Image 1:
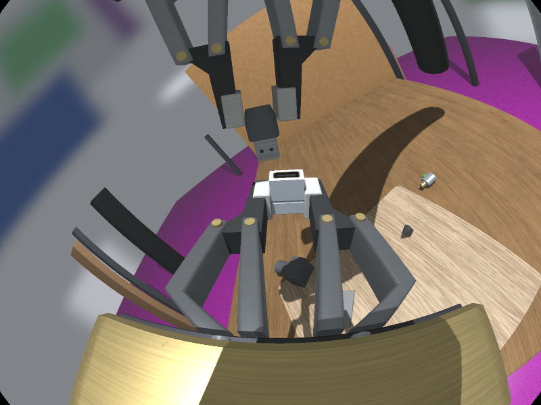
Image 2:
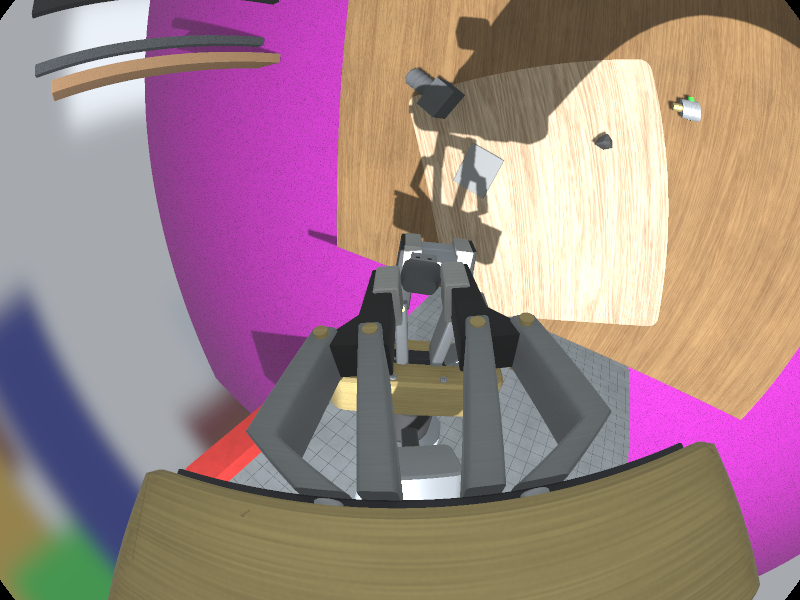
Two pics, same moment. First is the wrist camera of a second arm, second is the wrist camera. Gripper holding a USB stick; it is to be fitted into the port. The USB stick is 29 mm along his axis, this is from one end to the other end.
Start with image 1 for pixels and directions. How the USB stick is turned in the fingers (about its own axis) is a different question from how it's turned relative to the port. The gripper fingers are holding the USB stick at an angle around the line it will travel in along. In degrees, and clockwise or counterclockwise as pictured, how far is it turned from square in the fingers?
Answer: 11 degrees, clockwise
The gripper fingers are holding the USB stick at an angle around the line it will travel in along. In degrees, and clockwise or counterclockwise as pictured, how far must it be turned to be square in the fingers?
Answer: 11 degrees, counterclockwise
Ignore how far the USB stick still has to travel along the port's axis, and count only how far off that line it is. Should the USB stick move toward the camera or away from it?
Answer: toward
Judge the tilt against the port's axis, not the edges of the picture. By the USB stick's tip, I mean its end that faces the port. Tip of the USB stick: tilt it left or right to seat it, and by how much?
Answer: Left by 7°
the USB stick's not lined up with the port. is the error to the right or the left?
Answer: to the left
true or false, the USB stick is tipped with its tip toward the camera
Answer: true
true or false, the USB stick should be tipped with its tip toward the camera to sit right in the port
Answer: false
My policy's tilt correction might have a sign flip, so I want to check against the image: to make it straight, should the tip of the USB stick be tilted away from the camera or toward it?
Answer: The tip should be tilted away from the camera.
